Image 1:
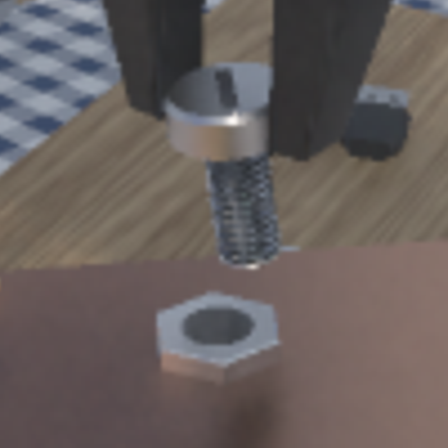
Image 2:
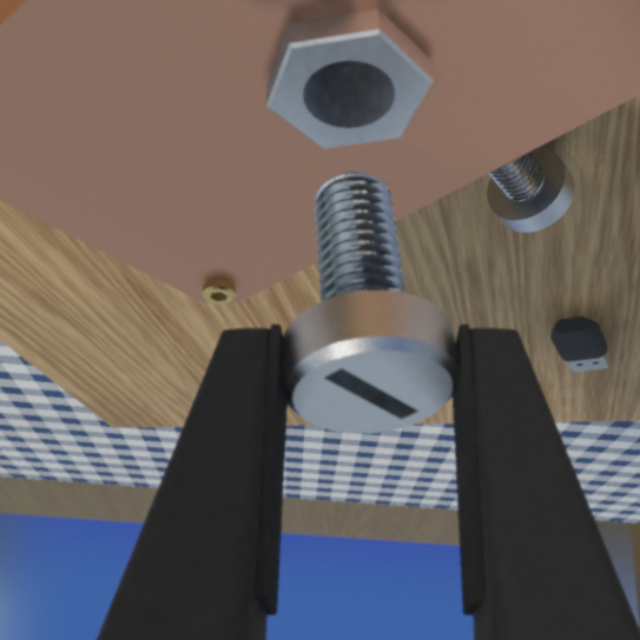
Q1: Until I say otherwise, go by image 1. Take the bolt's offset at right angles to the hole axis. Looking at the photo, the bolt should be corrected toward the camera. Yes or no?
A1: Yes
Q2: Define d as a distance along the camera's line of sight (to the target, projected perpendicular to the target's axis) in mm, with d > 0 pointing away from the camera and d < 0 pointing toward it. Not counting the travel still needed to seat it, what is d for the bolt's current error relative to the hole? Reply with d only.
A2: 7.8
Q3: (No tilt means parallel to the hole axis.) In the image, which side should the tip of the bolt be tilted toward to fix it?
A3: Left
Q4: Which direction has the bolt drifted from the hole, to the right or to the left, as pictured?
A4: It has drifted to the right.
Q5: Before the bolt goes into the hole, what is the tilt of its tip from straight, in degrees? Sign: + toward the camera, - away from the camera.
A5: -2°
